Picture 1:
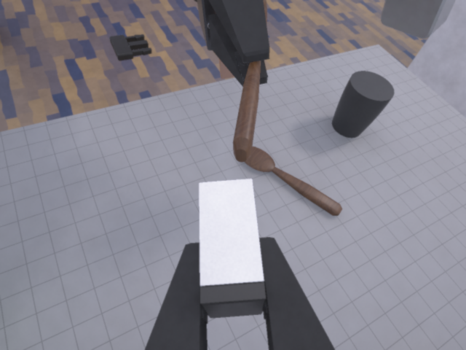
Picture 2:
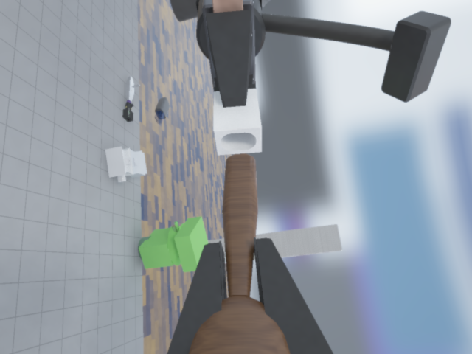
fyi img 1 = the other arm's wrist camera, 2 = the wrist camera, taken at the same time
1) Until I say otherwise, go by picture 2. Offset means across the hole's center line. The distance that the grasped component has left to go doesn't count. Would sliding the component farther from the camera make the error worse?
No

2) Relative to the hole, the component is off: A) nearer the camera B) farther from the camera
A

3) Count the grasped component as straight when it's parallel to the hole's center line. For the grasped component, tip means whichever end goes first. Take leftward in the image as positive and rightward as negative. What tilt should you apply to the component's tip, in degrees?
2.5°

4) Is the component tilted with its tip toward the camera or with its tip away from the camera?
It's tilted 11.7° with its tip away from the camera.

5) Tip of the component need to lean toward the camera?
Yes

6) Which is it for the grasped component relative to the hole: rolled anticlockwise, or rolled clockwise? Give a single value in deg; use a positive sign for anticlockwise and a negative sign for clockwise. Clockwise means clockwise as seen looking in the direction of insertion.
0.0

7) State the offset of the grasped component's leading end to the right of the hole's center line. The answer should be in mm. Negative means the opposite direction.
0.6
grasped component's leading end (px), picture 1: (241, 155)
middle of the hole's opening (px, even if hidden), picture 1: (227, 197)
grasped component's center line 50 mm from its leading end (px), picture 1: (253, 79)
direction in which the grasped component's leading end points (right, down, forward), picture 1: [-0.14, 0.82, -0.55]
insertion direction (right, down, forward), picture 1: [0.06, 0.84, -0.53]
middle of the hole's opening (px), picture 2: (238, 142)
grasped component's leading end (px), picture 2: (240, 157)
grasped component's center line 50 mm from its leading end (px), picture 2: (239, 231)
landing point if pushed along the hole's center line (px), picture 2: (239, 132)
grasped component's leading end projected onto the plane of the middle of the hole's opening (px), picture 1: (244, 195)

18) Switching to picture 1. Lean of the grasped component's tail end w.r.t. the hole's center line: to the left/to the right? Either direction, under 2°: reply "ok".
right

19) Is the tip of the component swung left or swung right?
It's swung left.
